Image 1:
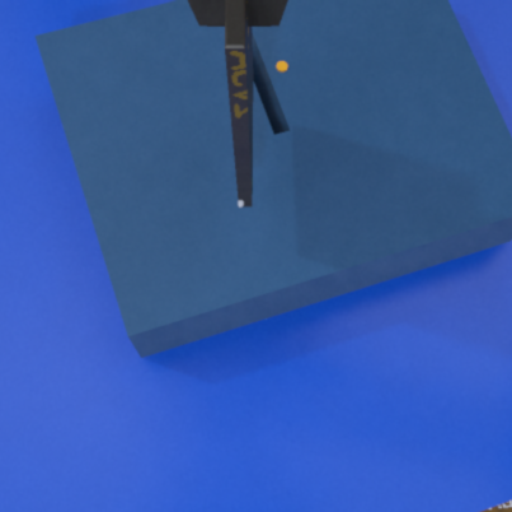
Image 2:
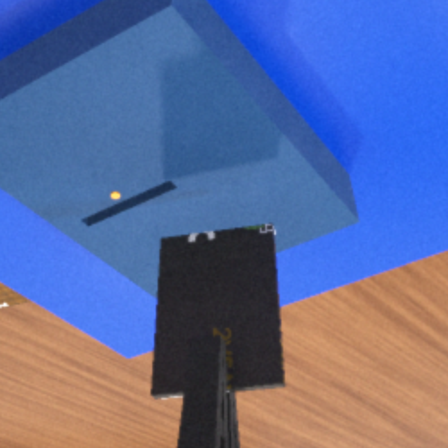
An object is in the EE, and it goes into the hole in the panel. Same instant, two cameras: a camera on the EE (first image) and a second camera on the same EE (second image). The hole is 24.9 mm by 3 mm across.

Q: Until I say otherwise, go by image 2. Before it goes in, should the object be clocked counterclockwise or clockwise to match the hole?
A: counterclockwise
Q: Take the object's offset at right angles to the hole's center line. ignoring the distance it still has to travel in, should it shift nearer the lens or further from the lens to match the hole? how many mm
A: further from the lens, 3.6 mm
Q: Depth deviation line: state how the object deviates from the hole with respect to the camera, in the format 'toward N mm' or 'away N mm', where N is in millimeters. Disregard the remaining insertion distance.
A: toward 3.6 mm
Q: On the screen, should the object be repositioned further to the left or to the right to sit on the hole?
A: It should be repositioned further to the left.
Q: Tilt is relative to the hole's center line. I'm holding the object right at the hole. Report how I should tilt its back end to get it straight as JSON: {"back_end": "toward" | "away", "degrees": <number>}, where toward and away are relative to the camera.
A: {"back_end": "toward", "degrees": 3}
